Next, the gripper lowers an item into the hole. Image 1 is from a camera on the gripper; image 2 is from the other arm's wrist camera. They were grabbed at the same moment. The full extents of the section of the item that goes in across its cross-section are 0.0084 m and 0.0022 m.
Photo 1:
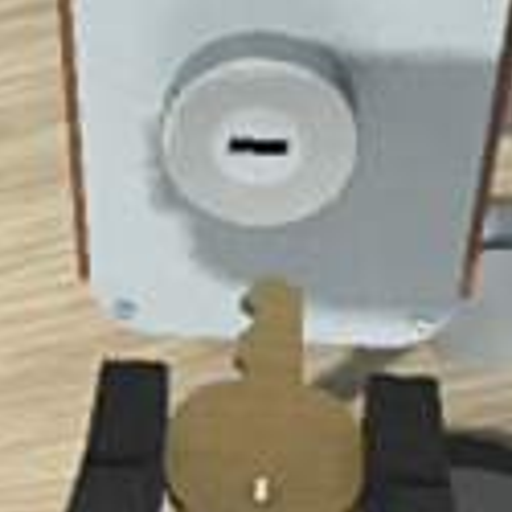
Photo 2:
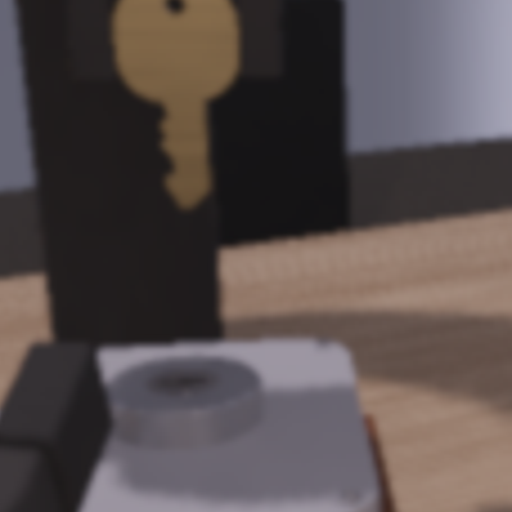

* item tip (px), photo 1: [271, 282]
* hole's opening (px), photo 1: [258, 146]
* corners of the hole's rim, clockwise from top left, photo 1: [228, 137], [288, 139], [287, 155], [228, 153]
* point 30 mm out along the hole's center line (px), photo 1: [248, 267]
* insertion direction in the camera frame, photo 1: [0.11, -0.65, 0.75]
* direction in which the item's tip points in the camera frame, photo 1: [0.10, -0.65, 0.75]
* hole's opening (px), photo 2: [183, 381]
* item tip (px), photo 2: [187, 204]
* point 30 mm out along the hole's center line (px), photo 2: [172, 238]
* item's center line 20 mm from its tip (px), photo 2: [181, 101]
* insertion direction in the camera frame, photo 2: [0.01, 0.94, 0.33]
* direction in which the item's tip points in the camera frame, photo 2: [0.00, 0.94, 0.33]
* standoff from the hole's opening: 36.0 mm
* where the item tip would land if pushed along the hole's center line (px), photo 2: [199, 376]
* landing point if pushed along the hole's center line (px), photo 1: [279, 134]
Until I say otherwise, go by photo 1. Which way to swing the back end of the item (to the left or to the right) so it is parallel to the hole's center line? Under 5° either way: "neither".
neither
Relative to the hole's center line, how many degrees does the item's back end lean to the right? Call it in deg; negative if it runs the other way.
+0.4
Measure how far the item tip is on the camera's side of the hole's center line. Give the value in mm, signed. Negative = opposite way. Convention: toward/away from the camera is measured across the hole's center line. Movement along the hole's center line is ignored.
+2.4
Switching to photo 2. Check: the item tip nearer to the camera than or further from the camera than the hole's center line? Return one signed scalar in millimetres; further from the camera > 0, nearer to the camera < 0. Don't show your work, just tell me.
+2.2
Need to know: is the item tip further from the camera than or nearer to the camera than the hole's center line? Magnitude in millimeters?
2.2 mm further
